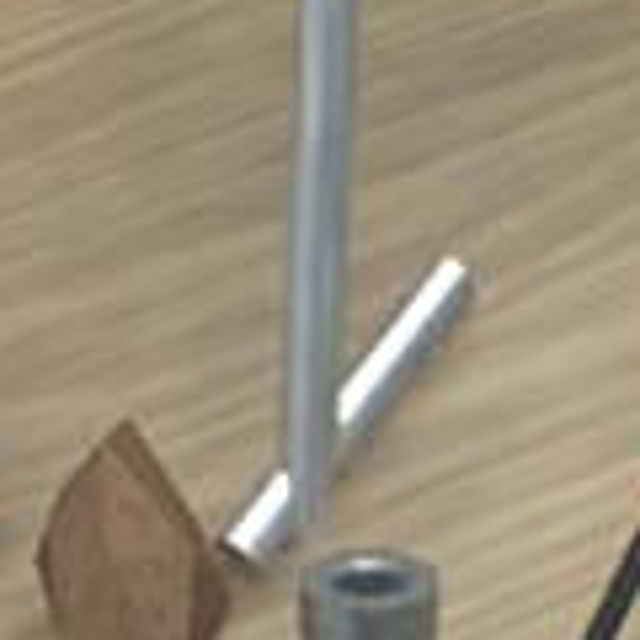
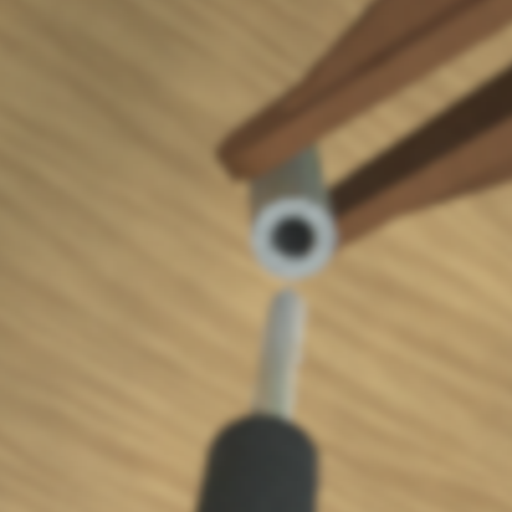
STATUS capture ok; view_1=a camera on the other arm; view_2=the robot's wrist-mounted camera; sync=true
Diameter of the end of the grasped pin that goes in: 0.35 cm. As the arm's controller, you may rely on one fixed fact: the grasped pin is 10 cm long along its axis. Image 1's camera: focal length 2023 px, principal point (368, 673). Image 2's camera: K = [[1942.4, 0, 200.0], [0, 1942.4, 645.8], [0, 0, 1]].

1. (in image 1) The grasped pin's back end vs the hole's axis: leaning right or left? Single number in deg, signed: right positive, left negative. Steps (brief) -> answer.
Tip at (305, 542)
20 mm back along its center line: (321, 188)
If it were straight, that would be at (300, 194)
The difference has a component of 20.1 px right
At about 18.96 px/mm, that's 20.1 / 18.96 = 1.1 mm
Its back end leans asin(1.1 / 20) = 3° that way, so its tip points left
So: 3

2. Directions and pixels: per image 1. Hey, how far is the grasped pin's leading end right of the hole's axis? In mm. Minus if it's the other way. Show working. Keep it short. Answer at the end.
Tip at (305, 542), hole at (369, 578)
Gap along the axis ≈ 1.0 mm
Pushed straight in, it lands at (305, 557)
Its miss has a component of 63.5 px left
Scale that way ≈ 17.63 px/mm
Offset = 63.5 / 17.63 = 3.6 mm
So: -3.6

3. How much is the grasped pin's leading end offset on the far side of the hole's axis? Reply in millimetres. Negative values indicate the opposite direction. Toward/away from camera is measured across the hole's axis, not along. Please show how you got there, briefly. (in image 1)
Image 1: tip at (305, 542), hole at (369, 578)
Image 2: tip at (289, 288), hole at (293, 239)
Let g be the gap along the axis, d the offset away from image 1's camera, and s the offset to the right in image 1
s ≈ -3.6 mm
In image 1 it looks 2.0 mm out along the axis: 0.9 g + 0.43 d + 0.01 s = 2.0
In image 2 it looks -0.9 mm across the axis (right is positive): -0.9 d - 0.43 s = -0.9
Solving: g = 1.0 mm, d = 2.7 mm
So: 2.7

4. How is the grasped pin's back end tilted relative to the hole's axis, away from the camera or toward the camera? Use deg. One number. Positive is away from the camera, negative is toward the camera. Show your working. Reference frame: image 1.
If it were straight, the grasped pin would be seen about 65° from end-on
It's seen about 70° from end-on
Its back end leans 70 - 65 = 5° away from the camera, so its tip points toward the camera
So: 5
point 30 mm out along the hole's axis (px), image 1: (370, 26)
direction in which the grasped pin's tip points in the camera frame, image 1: [-0.05, 0.91, 0.40]
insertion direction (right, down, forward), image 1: [0.00, 0.88, 0.47]
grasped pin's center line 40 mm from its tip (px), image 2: (262, 467)
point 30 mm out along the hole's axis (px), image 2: (308, 361)
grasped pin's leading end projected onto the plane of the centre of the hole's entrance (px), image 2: (289, 284)
